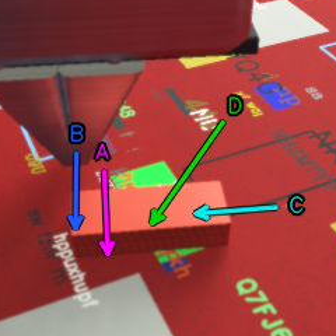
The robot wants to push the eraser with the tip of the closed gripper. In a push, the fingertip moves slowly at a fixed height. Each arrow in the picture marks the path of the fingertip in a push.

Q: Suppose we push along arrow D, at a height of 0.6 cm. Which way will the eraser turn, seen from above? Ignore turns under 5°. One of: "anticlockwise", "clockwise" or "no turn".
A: clockwise
